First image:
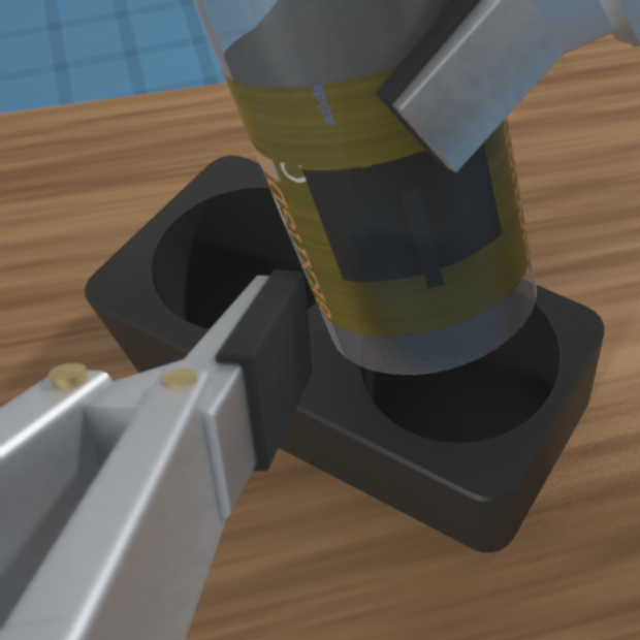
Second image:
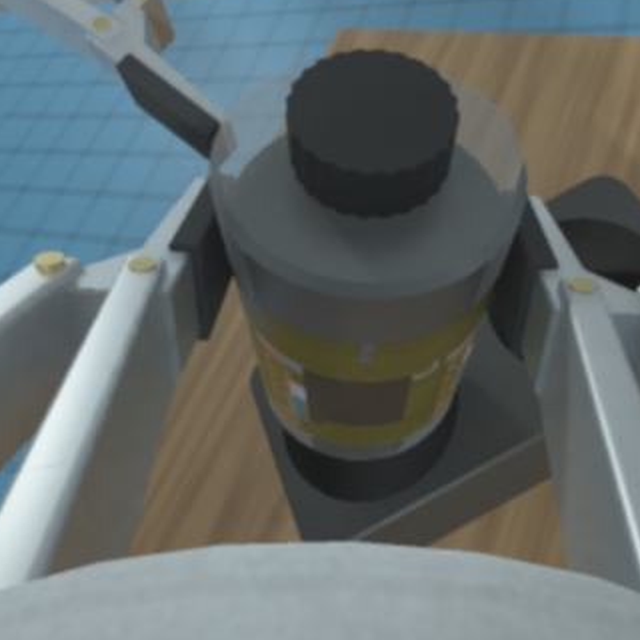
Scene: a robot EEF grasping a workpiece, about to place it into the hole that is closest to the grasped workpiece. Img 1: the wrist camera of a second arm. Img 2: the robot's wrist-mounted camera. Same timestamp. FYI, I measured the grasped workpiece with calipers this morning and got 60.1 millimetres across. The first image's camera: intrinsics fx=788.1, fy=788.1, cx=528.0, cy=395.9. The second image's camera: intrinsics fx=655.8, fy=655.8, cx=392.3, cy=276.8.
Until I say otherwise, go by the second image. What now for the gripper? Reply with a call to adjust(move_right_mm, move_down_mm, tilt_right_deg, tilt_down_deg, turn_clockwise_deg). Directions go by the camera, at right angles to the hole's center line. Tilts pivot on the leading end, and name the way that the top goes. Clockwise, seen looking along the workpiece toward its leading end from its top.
adjust(-4.8, 5.0, -20, -1, 0)
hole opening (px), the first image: (460, 354)
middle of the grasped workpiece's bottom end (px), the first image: (434, 309)
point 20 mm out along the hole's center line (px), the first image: (458, 316)
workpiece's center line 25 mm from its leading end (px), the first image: (413, 234)
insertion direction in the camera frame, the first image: [-0.05, 0.51, 0.86]
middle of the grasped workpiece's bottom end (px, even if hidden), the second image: (360, 366)
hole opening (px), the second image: (367, 408)
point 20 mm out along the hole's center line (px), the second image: (347, 385)
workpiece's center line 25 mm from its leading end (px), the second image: (362, 329)
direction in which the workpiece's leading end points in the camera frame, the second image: [-0.06, 0.52, 0.85]
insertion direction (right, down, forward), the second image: [0.28, 0.52, 0.81]
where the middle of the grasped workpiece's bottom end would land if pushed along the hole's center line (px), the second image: (381, 392)
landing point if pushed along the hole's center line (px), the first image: (438, 351)
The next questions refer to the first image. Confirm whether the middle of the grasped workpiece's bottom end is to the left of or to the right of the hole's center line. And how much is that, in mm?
6.7 mm left
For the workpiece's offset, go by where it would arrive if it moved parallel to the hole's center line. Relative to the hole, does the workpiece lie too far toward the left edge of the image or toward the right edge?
It lies too far toward the left edge.
